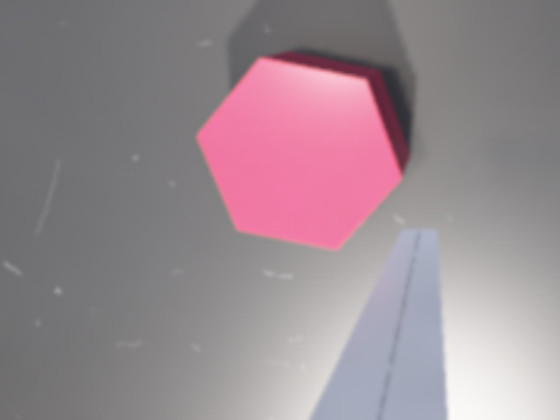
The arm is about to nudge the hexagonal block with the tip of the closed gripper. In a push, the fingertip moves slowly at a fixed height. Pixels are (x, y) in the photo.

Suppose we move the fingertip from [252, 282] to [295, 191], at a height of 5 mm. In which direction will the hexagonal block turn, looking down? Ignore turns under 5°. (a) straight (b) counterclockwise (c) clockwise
a
